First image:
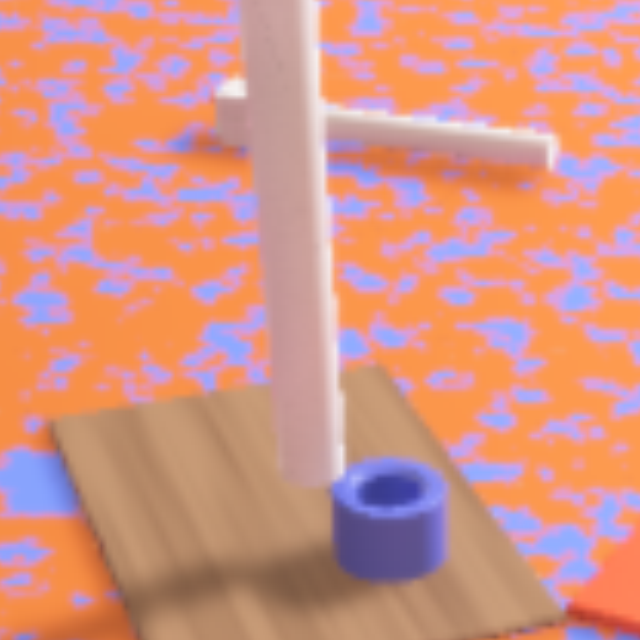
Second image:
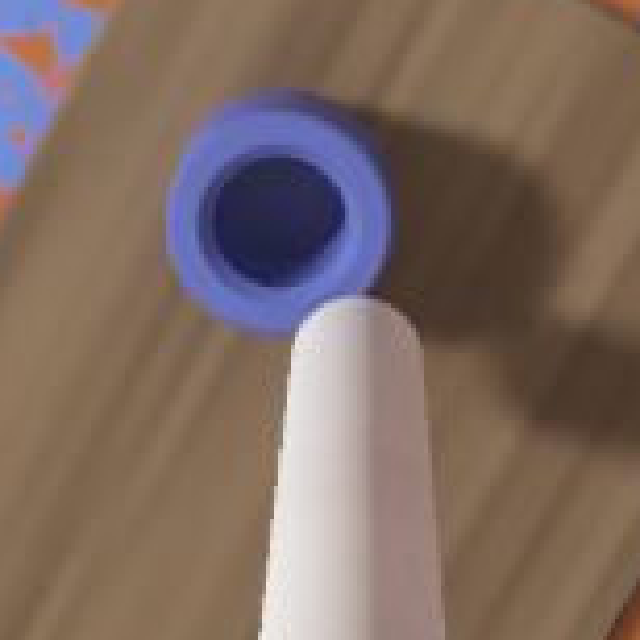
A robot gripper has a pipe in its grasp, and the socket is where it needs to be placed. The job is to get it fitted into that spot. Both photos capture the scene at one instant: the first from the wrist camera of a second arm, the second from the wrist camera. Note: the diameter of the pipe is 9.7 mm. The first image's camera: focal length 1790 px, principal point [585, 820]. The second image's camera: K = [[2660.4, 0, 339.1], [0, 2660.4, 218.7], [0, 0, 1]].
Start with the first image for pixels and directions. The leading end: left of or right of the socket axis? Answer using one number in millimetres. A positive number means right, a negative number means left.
-11

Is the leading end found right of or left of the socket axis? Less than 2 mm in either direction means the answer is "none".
left

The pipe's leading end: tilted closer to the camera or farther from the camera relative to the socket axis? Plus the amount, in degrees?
0°

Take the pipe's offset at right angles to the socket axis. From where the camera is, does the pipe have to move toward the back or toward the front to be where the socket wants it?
front

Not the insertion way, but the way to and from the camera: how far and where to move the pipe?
3 mm closer to the camera

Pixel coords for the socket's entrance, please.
[388, 486]

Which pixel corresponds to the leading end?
[311, 469]

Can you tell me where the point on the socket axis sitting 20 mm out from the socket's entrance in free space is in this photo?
[382, 363]

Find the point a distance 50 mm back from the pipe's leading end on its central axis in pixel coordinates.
[286, 135]

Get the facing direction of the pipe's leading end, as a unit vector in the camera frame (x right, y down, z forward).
[-0.03, 0.75, 0.66]

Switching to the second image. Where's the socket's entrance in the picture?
[279, 225]

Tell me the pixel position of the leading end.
[357, 360]

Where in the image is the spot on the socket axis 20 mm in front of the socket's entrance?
[270, 284]

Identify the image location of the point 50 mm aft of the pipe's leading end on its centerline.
[353, 580]

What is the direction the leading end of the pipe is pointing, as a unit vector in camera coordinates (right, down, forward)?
[0.01, -0.20, 0.98]

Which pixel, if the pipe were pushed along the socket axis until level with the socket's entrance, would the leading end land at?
[357, 355]

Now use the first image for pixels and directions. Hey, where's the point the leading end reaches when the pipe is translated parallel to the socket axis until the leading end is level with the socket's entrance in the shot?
[312, 478]

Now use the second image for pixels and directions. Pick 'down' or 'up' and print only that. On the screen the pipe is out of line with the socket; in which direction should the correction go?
up

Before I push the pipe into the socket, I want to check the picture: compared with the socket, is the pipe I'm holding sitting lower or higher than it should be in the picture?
lower

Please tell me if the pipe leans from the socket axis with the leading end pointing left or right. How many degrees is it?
0°
